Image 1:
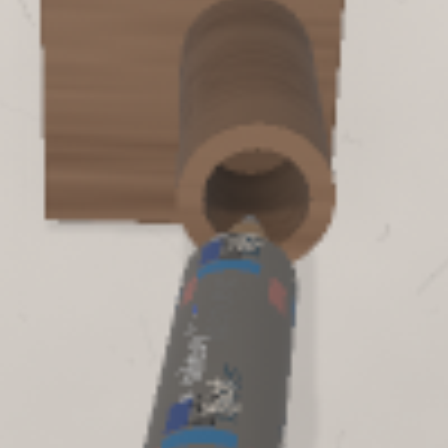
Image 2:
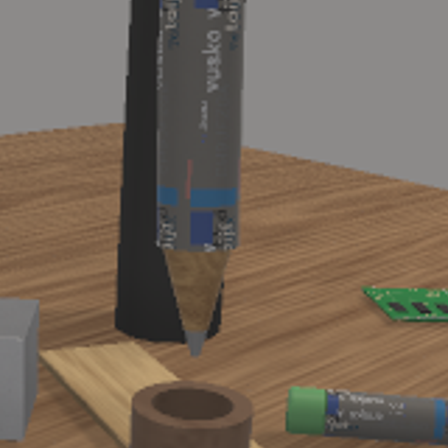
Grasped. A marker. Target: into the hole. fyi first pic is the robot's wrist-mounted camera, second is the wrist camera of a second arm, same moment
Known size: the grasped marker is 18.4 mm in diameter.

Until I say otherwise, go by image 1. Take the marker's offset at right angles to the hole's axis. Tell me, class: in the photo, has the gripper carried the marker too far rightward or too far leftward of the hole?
It has carried it too far leftward.
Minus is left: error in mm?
-1.3 mm
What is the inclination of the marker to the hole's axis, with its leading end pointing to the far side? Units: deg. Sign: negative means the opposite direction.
1
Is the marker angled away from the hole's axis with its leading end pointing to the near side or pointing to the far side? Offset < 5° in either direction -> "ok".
ok
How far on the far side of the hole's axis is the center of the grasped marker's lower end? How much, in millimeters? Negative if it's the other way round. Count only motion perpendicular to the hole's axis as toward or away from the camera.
-1.2
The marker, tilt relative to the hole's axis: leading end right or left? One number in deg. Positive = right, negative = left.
5
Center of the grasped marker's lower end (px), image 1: (250, 220)
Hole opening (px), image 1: (256, 199)
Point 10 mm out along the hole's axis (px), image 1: (258, 223)
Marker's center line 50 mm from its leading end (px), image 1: (228, 358)
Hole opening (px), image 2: (192, 403)
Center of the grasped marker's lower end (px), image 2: (195, 356)
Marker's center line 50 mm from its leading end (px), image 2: (199, 135)
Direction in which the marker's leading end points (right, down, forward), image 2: [-0.02, 0.96, 0.29]
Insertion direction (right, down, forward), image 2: [-0.07, 0.93, 0.36]
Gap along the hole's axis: 11.1 mm
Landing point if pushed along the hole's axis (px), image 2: (192, 400)
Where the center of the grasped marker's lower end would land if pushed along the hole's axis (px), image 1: (248, 194)
